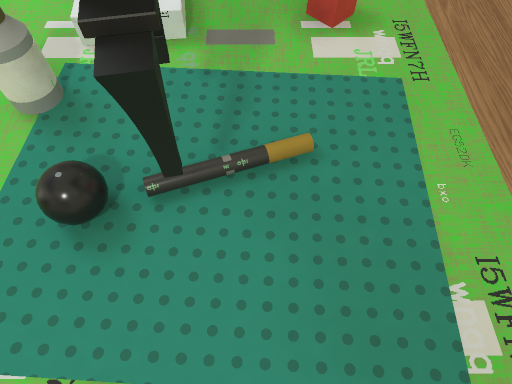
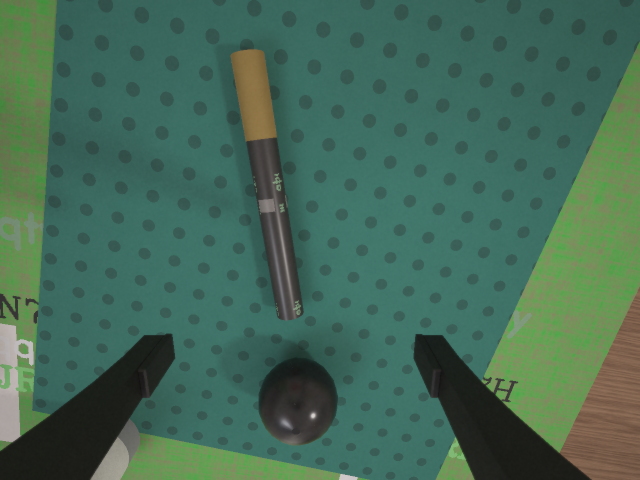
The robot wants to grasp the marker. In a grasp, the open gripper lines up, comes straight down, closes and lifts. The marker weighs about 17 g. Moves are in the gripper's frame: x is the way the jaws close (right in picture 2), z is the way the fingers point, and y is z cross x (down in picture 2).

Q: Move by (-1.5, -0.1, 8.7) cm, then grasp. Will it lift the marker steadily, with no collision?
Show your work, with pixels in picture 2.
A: Open fingertips: (207, 257) and (346, 258)
Their height above the table: 0.7 cm
Way in: clear.
The fingers overlap it by 0.9 cm from their tips.
Width at the pads: 1.6 cm
Once gripped, the pads press on it about 5° from head-on.
Weight: about 17 g
Center of mass: (271, 196), 3.6 cm horizontally from the middle of where it's gripped
The pads can hold that.
Answer: Yes.

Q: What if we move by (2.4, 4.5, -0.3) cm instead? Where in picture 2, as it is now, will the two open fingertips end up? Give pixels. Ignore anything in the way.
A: (252, 462) and (473, 462)

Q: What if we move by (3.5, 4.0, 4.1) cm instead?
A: (291, 371) and (457, 371)
